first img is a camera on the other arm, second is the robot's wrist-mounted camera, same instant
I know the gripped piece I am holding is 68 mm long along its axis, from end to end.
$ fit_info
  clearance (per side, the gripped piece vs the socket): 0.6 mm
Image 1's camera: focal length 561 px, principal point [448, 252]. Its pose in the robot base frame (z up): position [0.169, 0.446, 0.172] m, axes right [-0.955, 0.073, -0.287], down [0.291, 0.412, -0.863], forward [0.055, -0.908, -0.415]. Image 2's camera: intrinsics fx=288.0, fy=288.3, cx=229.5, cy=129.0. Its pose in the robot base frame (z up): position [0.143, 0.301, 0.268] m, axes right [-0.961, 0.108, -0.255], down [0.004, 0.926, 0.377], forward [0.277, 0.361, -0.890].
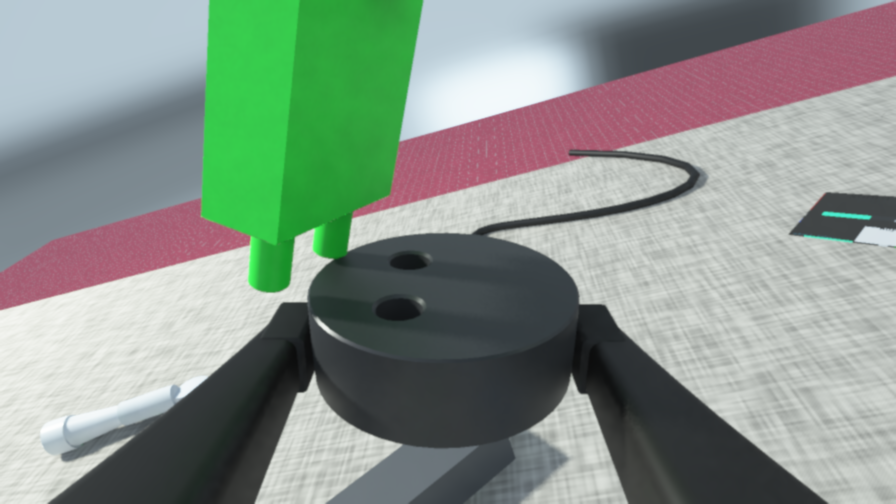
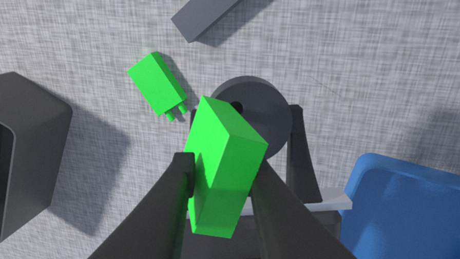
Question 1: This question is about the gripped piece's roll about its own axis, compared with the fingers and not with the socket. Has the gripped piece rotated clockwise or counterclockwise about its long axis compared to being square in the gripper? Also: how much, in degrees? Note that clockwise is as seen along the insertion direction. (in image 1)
clockwise, 19.9 degrees

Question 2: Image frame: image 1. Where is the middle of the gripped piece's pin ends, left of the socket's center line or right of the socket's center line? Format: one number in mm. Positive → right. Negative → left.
-18

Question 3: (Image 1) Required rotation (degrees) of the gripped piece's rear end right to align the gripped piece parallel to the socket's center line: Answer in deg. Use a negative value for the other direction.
-11.2

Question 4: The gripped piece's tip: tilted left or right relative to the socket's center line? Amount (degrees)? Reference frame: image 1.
left, 11.2 degrees

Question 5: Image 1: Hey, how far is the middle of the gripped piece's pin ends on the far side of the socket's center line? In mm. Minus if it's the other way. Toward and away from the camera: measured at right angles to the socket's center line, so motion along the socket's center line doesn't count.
5

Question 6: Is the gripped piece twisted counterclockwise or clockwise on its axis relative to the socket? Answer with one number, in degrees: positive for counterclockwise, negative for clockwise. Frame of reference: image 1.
-20.0

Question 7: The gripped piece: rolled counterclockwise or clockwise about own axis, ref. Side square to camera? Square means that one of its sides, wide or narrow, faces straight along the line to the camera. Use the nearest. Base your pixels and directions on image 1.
clockwise

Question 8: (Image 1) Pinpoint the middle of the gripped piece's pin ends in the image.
[301, 267]

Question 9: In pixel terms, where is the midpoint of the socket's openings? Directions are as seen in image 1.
[405, 281]

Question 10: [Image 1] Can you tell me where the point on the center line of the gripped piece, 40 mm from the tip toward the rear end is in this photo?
[328, 36]

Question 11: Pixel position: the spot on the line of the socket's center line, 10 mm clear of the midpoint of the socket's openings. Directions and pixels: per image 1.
[403, 229]

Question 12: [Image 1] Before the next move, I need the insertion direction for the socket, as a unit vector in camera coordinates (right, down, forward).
[-0.01, 0.91, 0.41]

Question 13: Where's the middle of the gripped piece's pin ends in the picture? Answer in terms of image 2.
[200, 124]

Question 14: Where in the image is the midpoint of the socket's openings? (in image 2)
[235, 125]

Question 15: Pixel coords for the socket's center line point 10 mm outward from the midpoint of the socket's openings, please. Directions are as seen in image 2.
[236, 132]

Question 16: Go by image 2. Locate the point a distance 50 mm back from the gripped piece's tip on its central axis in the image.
[219, 165]

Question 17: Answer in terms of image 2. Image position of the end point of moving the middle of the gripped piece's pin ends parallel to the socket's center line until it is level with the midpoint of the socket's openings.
[200, 123]

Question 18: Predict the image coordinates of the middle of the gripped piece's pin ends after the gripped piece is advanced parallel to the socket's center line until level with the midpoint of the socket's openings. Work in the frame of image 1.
[302, 276]

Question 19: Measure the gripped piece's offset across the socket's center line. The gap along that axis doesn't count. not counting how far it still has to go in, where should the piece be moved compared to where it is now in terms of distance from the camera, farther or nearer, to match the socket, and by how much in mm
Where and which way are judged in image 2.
farther, 1 mm

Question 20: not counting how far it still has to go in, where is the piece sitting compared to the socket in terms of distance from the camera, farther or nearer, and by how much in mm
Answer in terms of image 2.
nearer, 1 mm
